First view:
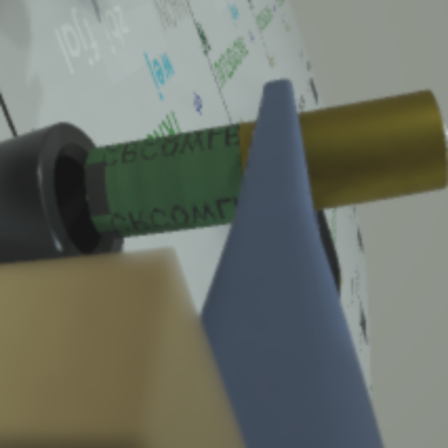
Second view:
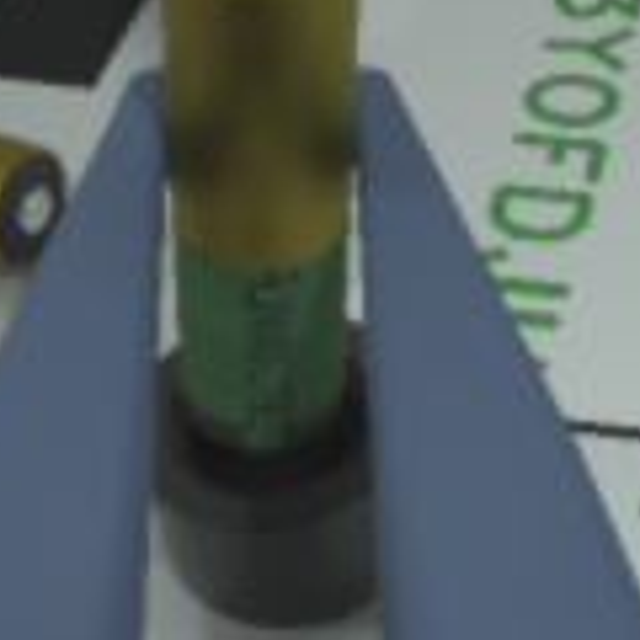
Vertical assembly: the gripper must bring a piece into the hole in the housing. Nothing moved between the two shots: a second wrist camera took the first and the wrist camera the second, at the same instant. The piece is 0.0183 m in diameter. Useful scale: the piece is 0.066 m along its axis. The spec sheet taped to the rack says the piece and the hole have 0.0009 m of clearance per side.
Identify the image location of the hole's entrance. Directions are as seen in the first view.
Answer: (86, 201)
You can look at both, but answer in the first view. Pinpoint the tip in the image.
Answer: (101, 193)
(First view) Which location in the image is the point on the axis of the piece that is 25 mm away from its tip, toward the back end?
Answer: (226, 174)
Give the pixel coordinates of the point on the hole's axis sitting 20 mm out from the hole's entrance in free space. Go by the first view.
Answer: (179, 176)
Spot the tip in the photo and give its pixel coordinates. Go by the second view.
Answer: (262, 388)
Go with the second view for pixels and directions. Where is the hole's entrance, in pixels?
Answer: (270, 412)
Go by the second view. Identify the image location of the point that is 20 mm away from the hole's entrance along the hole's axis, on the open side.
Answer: (242, 296)
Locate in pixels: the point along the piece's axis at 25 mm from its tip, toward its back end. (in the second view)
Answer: (261, 234)
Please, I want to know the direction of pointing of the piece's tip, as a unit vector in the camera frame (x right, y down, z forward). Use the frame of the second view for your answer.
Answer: [0.02, 0.83, 0.56]
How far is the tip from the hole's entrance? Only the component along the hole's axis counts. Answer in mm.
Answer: 3 mm
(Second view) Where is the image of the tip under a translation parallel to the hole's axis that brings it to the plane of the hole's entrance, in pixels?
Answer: (266, 407)
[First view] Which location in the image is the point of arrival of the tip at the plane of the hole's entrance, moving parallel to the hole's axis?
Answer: (86, 197)
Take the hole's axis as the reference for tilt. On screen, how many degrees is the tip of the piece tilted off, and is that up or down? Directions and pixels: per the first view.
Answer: 7°, up
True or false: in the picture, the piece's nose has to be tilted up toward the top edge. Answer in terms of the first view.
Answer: False
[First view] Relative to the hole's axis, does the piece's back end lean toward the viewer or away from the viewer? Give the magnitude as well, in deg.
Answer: 5 deg away
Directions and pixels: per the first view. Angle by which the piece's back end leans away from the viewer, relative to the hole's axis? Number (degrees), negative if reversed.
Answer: 5
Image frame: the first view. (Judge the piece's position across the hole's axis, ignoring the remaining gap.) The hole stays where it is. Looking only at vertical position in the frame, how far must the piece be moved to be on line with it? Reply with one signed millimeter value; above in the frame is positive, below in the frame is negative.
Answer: -1 mm
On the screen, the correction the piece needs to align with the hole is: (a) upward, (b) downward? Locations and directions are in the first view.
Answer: (b) downward
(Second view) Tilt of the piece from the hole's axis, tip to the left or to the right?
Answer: left
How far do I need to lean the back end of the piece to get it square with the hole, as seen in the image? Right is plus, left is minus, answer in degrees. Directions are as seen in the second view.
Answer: -8°
